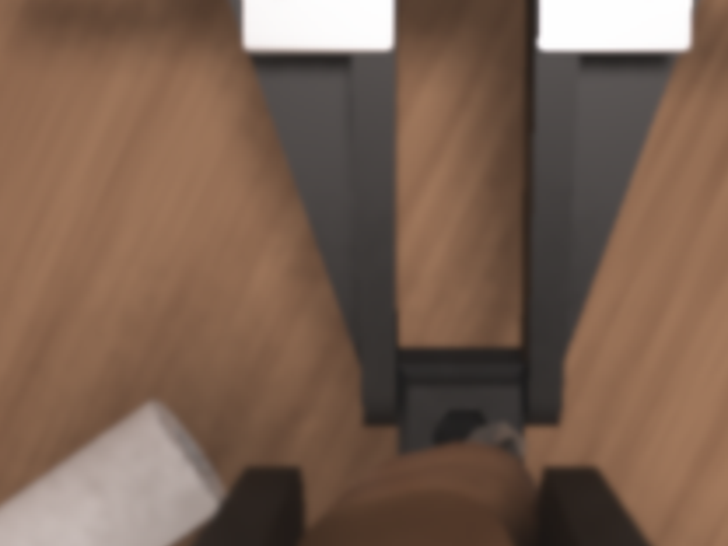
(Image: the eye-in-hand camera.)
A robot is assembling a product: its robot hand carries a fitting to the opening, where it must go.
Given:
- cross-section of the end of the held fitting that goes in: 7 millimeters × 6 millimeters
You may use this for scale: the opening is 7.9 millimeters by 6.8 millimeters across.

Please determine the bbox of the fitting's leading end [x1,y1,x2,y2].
[471, 421, 526, 476]
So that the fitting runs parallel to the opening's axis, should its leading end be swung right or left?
left
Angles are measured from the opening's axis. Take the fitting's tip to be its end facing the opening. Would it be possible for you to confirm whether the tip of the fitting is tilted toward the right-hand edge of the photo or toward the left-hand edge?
It is tilted toward the right-hand edge.
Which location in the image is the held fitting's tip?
(498, 449)
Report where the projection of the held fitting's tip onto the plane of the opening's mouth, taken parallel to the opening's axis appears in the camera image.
(493, 429)
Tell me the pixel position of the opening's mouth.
(463, 437)
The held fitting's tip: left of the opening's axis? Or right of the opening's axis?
right
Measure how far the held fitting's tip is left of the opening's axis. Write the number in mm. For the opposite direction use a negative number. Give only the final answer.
-3.8
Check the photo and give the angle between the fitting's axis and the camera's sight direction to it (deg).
16
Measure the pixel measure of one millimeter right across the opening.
8.1
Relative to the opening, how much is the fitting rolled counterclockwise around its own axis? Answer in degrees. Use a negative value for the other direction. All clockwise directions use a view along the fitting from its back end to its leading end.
17
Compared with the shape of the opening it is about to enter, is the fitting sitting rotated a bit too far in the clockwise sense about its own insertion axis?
No
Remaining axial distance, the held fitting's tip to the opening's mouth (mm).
Can't tell exactly from nearly end-on: probably 1 to 19 mm. A side view would help.
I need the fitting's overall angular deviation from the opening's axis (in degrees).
13
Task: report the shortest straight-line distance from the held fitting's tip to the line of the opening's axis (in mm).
3.9
